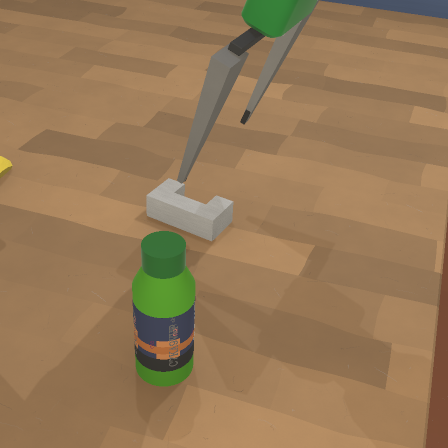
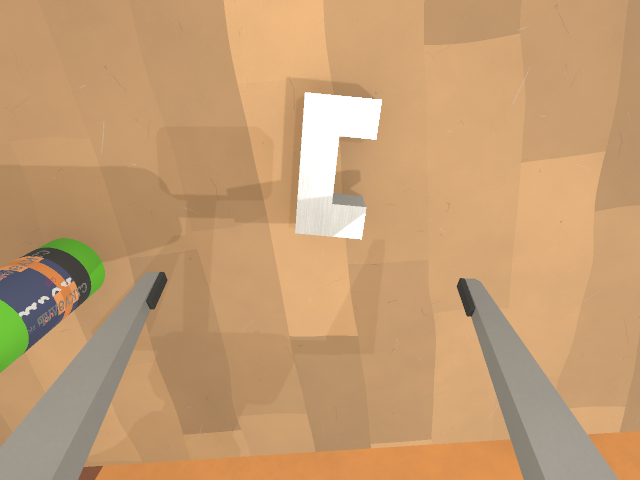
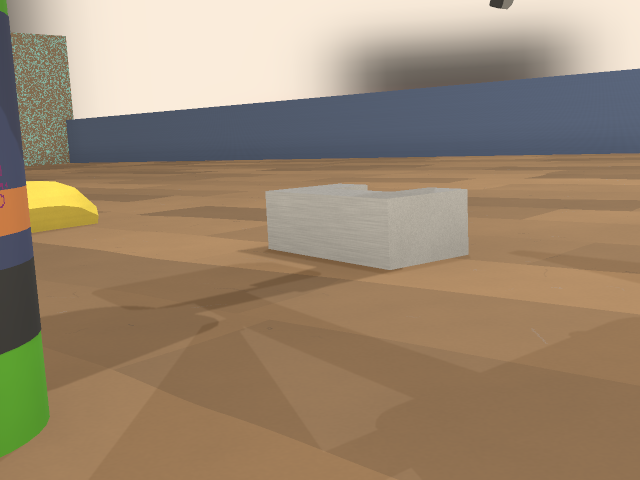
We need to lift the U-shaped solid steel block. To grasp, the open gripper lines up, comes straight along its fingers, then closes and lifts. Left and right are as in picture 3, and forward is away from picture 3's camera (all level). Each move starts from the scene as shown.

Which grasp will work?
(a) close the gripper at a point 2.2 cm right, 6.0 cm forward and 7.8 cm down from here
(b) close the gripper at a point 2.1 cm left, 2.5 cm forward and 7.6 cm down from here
(b)

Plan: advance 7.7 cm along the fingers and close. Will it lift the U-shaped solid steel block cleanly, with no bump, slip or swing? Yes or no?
Yes

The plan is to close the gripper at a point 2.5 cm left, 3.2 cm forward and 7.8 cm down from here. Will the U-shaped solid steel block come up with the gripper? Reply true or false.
true

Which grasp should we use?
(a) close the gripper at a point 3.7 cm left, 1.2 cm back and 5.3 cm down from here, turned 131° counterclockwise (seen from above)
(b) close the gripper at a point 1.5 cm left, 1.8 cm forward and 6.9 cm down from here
(b)

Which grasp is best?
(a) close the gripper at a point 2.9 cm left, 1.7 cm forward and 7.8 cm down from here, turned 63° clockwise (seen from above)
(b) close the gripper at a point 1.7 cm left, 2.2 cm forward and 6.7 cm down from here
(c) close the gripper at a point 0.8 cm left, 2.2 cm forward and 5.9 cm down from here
(b)

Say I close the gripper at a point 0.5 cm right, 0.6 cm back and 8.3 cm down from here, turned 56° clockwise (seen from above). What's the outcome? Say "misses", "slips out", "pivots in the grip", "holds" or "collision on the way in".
slips out

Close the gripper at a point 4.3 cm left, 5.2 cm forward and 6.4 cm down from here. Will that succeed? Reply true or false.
false

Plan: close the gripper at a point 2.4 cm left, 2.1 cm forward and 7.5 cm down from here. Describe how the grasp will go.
It's held firmly, and lifts cleanly.
